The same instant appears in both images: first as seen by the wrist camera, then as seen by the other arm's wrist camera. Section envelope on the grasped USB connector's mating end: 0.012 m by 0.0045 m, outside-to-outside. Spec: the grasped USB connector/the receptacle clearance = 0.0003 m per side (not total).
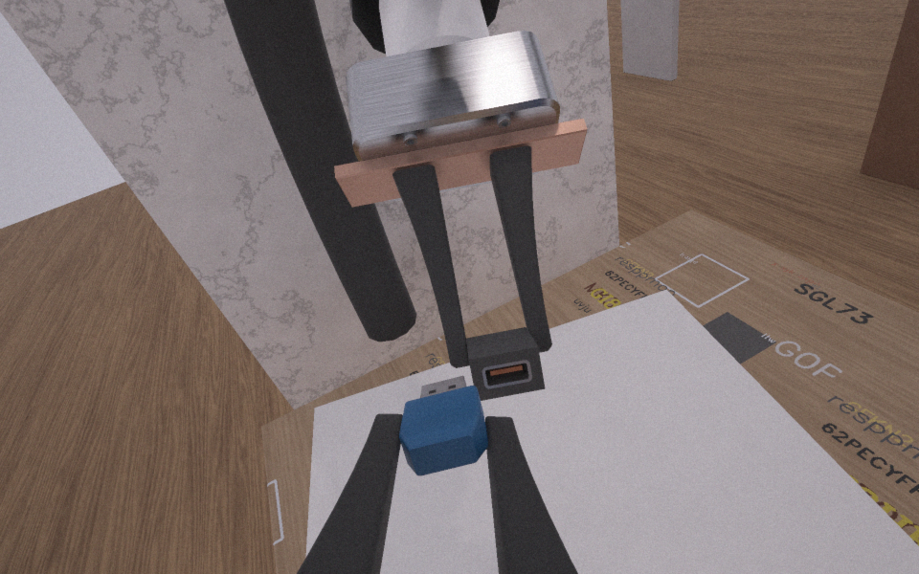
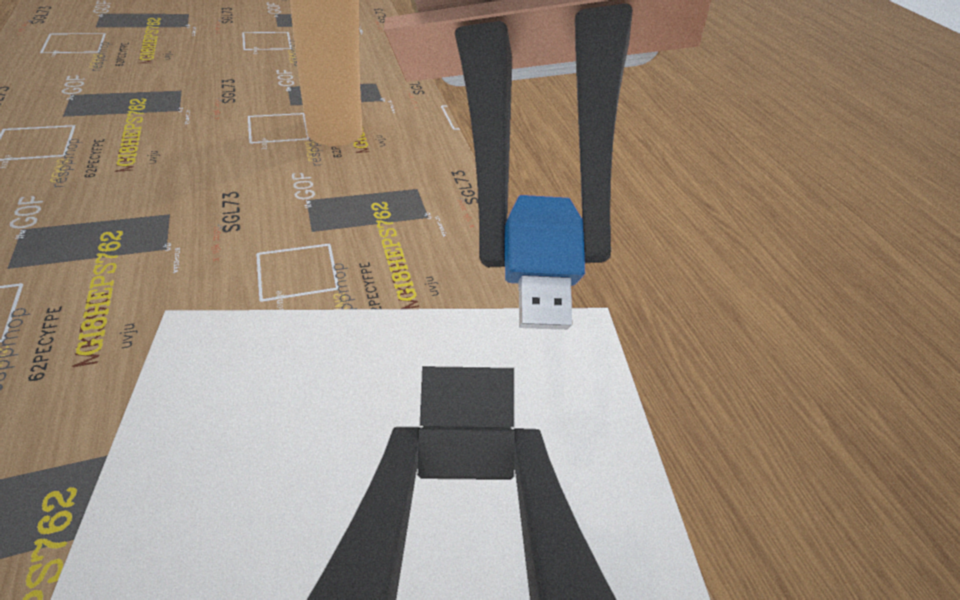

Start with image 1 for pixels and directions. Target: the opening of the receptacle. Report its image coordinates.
(507, 374)

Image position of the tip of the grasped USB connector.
(444, 387)

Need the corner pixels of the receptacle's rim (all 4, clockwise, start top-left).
(484, 370), (526, 362), (529, 378), (487, 386)

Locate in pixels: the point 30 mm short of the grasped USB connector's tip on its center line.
(443, 448)

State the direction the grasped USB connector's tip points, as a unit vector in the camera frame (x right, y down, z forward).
[-0.03, -0.22, 0.98]

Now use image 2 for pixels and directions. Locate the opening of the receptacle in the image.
(468, 369)

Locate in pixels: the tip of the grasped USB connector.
(545, 327)

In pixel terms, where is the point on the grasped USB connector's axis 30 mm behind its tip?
(542, 212)

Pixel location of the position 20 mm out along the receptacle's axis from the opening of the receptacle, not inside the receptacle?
(469, 288)

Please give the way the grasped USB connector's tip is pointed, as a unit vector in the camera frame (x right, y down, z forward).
[-0.02, 0.95, -0.30]

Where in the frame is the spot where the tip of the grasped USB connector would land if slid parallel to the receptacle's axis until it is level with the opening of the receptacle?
(546, 369)

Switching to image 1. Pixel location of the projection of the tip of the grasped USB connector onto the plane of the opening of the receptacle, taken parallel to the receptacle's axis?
(445, 374)

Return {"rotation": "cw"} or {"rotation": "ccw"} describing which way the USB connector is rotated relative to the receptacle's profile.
{"rotation": "ccw"}

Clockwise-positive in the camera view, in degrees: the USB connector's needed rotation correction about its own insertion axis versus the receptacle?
4°

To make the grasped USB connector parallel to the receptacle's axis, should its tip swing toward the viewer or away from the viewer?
away

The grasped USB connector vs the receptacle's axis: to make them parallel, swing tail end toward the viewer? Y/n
yes

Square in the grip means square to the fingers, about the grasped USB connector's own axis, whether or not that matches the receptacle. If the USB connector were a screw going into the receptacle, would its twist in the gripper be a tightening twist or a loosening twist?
It would be a loosening twist of 16 degrees.

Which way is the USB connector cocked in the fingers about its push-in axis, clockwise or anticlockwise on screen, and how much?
anticlockwise, 16°
